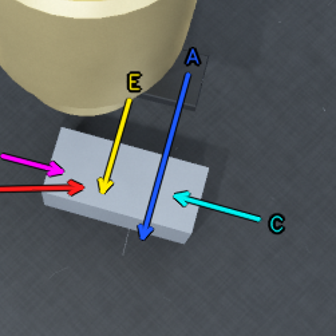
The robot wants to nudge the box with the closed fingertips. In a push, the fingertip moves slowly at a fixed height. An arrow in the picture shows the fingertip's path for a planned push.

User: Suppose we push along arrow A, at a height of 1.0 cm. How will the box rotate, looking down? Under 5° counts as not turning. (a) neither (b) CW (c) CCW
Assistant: b
